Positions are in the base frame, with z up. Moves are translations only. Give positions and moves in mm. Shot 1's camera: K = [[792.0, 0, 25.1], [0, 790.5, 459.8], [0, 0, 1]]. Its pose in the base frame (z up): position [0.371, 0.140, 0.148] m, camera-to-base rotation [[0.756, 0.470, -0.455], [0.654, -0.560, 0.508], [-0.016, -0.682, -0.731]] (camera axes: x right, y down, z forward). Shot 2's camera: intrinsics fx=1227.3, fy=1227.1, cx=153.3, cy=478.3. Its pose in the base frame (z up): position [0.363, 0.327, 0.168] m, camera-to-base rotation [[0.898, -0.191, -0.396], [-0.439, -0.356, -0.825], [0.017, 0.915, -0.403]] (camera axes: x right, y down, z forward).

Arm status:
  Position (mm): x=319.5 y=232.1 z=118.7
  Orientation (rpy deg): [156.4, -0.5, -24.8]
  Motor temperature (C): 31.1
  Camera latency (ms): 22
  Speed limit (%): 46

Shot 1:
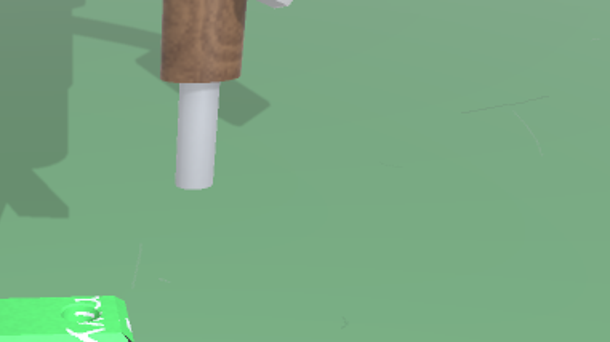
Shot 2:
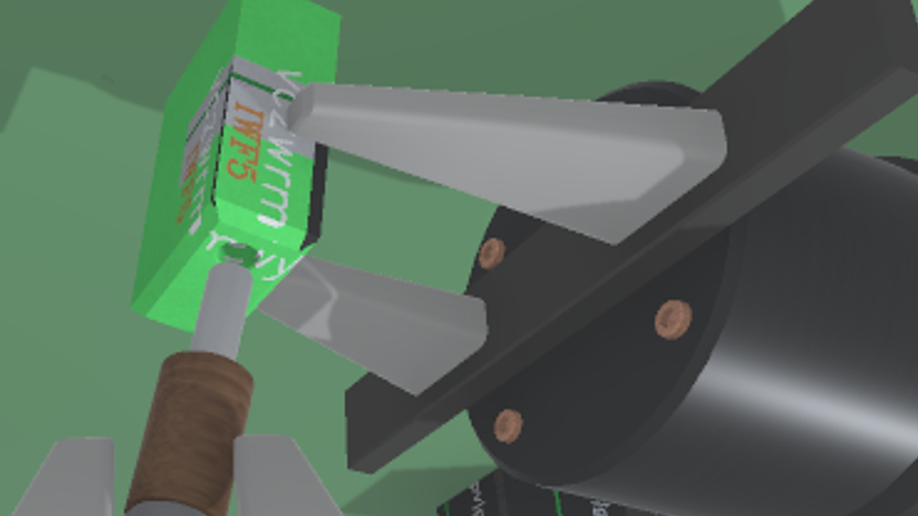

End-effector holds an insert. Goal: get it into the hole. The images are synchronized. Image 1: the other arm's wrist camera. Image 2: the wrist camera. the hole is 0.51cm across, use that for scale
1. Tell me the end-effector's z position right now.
118.7
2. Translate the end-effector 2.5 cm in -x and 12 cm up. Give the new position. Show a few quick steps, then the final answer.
Now at x=319.5 y=232.1 z=118.7
Move by x=-25.0 y=0.0 z=120.0
x: 319.5 - 25.0 = 294.5
y: 232.1 + 0.0 = 232.1
z: 118.7 + 120.0 = 238.7
So: x=294.5 y=232.1 z=238.7
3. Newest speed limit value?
46%
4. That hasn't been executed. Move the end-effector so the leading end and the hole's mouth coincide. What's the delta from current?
x=-5.3 y=-16.0 z=-13.5
